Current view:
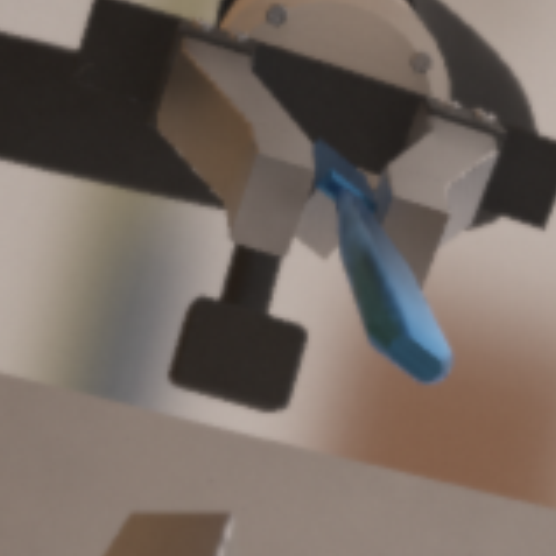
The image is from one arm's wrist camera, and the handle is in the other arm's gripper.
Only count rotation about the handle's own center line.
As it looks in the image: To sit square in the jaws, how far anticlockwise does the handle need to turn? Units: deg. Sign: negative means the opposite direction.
22

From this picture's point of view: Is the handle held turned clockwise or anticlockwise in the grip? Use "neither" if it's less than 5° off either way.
clockwise

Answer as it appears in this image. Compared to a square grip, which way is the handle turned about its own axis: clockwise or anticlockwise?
clockwise

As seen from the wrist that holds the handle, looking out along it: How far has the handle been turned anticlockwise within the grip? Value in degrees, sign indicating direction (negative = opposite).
22
